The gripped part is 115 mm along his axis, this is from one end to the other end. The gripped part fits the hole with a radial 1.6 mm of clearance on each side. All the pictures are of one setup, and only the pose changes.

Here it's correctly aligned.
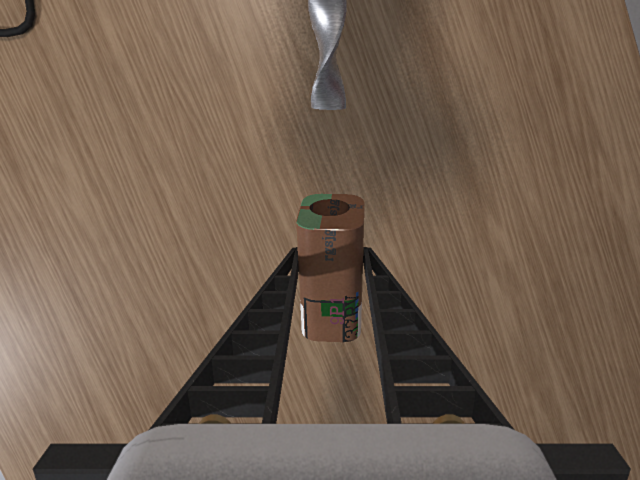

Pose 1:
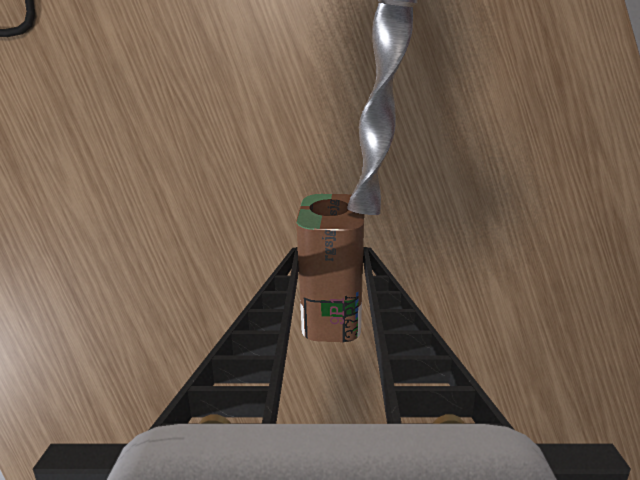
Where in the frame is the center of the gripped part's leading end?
(363, 211)

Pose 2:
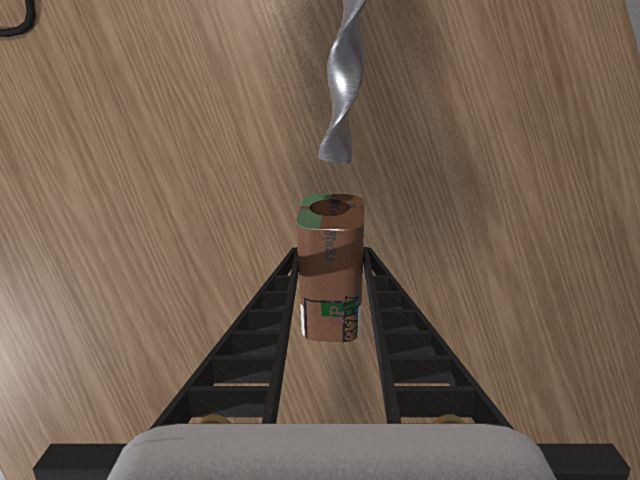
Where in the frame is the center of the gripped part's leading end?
(334, 159)

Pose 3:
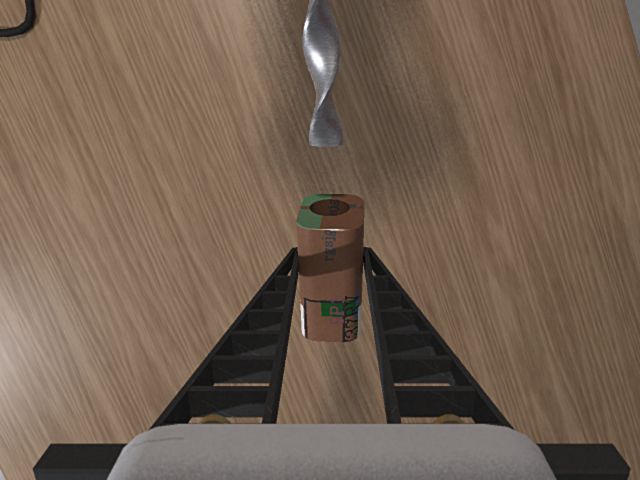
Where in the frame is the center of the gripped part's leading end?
(326, 144)

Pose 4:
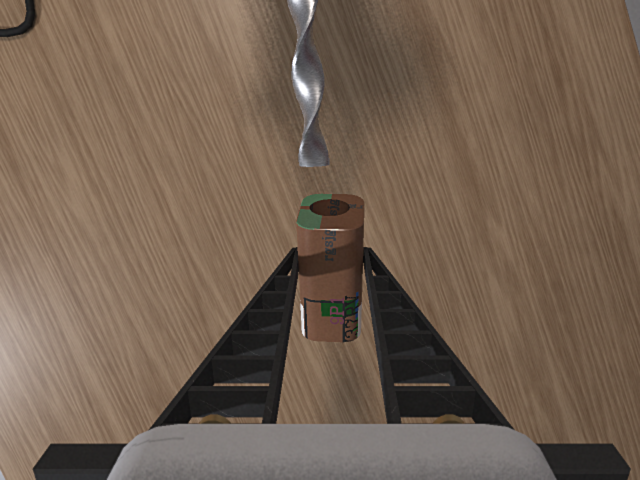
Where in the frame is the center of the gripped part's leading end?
(314, 165)

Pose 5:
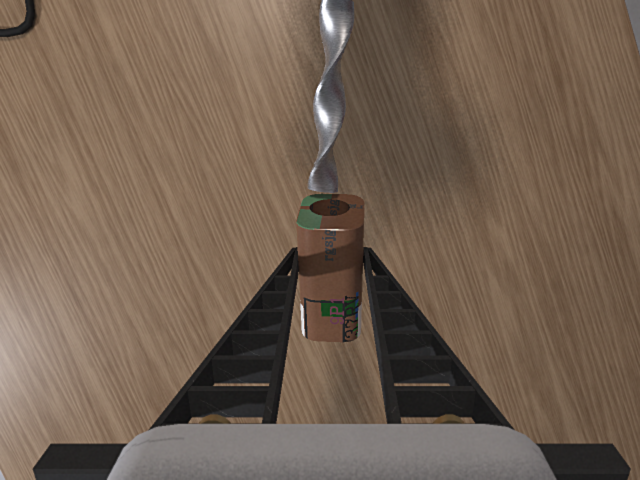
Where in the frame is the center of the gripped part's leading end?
(322, 190)

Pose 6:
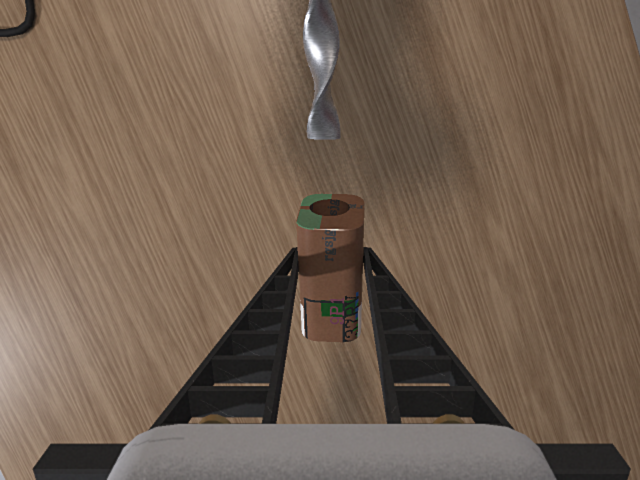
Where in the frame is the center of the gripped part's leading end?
(323, 137)
